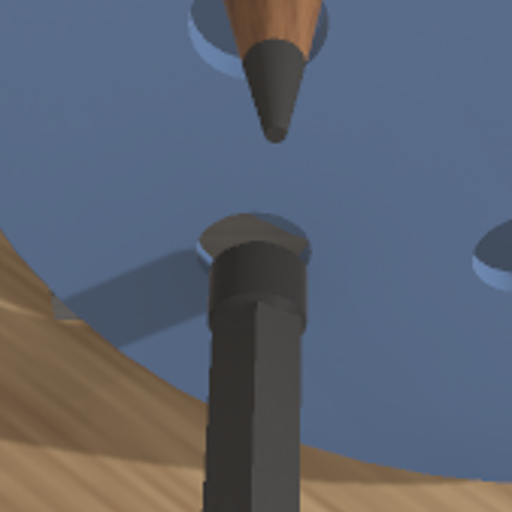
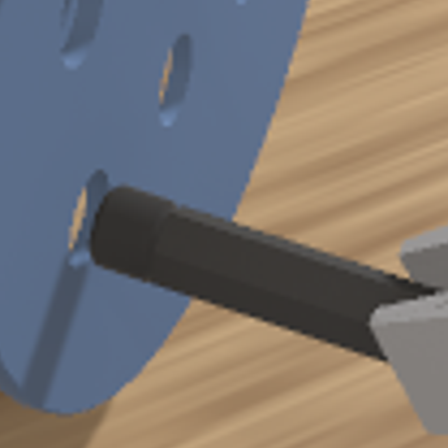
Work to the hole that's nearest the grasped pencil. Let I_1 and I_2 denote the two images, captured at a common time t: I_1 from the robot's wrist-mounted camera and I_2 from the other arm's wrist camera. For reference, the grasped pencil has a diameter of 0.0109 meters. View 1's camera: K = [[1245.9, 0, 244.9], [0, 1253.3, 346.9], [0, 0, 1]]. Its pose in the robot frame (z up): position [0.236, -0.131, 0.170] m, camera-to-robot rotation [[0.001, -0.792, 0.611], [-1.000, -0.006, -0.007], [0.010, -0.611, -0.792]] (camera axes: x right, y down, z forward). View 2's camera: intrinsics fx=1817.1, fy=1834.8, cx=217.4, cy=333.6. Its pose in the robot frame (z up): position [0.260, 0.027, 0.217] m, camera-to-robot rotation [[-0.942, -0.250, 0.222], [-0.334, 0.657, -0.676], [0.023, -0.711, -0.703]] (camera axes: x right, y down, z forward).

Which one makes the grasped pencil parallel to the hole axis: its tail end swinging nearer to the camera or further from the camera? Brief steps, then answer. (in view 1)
If it were straight, the grasped pencil would be seen about 49° from end-on
It's seen about 52° from end-on
Its tail end leans 52 - 49 = 3° further from the camera, so its leading end points nearer to the camera
=> Nearer
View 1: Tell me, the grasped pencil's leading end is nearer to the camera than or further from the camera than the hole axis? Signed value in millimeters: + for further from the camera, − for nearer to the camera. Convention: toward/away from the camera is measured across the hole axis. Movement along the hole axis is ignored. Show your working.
View 1: leading end at [258, 266], hole at [253, 252]
View 2: leading end at [102, 223], hole at [89, 220]
Let g be the gap along the axis, d the offset away from view 1's camera, and s the offset to the right in view 1
s ≈ 0.5 mm
In view 1 it looks 1.5 mm out along the axis: 0.74 g + 0.67 d = 1.5
In view 2 it looks 0.0 mm across the axis (down is positive): 0.71 d - 0.7 s = 0.0
Solving: g = 1.6 mm, d = 0.5 mm
=> 0.5
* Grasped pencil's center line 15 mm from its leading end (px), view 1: [255, 378]
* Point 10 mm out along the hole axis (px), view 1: [253, 322]
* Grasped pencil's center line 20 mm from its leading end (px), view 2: [249, 271]
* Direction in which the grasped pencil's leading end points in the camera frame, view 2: [-0.93, -0.31, 0.20]
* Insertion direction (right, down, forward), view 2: [-0.94, -0.25, 0.22]
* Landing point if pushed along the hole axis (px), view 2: [91, 220]
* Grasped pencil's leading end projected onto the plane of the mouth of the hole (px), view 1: [258, 255]
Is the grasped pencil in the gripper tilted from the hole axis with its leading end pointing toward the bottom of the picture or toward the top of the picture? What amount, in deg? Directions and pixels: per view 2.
4 degrees up
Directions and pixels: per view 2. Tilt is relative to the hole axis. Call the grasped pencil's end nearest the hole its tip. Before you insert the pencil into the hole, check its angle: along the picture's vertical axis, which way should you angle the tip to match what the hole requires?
Down
